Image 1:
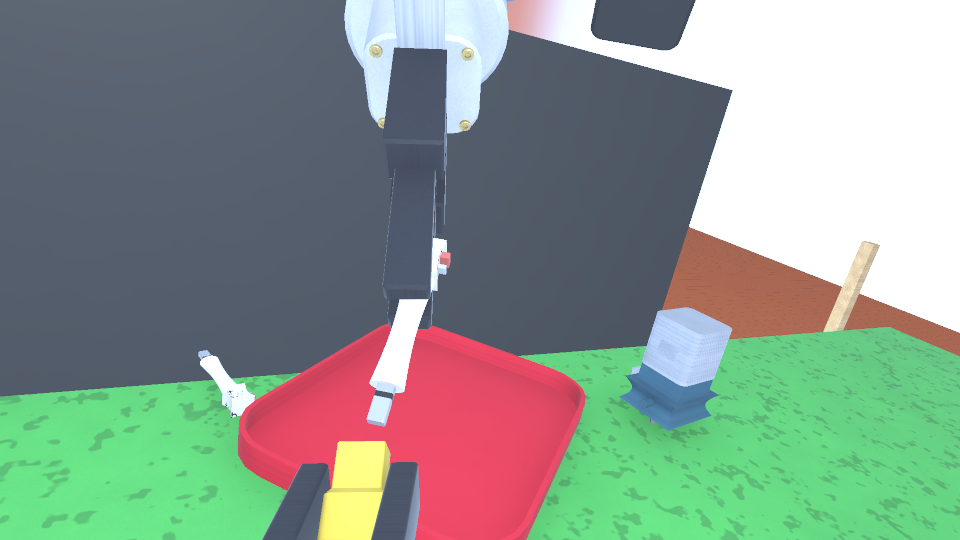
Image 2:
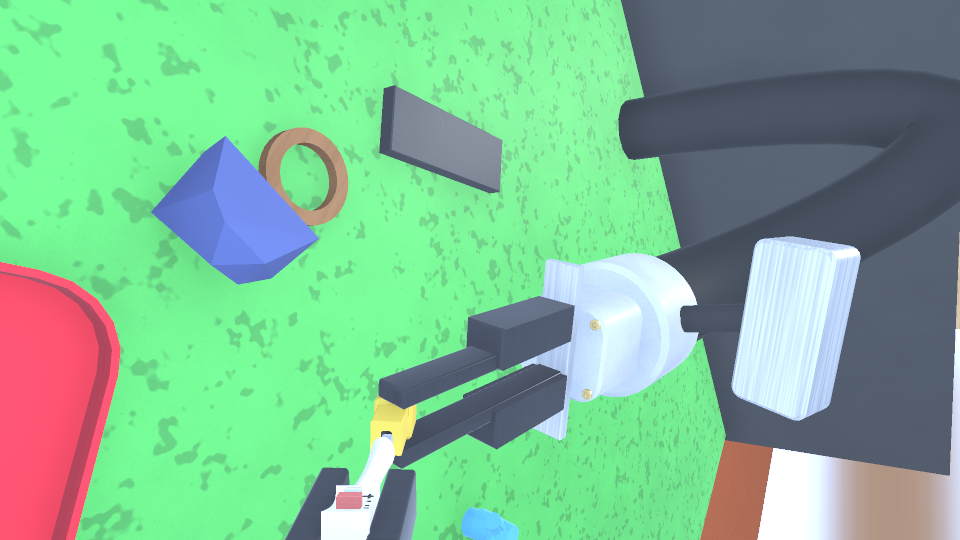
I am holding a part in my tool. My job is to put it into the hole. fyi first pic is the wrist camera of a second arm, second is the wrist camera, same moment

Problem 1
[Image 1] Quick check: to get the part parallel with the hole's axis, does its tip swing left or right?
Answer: right
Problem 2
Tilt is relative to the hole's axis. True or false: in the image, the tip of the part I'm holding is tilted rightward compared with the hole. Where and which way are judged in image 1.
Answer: False
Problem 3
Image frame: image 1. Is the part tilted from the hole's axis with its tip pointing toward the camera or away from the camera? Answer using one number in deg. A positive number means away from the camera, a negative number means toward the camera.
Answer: 4.0
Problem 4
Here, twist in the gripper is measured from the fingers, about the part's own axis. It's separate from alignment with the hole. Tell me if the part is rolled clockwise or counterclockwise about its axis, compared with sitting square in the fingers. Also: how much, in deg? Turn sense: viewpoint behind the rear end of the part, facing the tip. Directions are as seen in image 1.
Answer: counterclockwise, 0.2°
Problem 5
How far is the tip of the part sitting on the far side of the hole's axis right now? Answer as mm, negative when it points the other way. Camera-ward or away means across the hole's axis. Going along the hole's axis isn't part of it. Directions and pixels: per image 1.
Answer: -2
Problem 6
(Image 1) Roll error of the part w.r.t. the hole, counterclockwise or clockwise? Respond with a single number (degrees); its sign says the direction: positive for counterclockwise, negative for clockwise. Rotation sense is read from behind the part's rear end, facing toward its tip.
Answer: 3.3
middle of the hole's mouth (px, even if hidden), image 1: x=364, y=448
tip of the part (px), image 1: x=375, y=423
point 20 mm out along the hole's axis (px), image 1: x=372, y=376
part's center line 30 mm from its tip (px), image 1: x=406, y=324
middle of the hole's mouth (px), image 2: x=386, y=438
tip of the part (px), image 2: x=387, y=441
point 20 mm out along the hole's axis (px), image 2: x=373, y=474
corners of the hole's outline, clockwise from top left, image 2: x=381, y=430, x=392, y=431, x=391, y=445, x=380, y=445
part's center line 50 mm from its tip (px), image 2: x=354, y=518
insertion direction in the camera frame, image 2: [0.03, -0.23, 0.97]
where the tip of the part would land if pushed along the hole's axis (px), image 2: x=391, y=431
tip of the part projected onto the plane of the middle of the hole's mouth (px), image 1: x=373, y=446
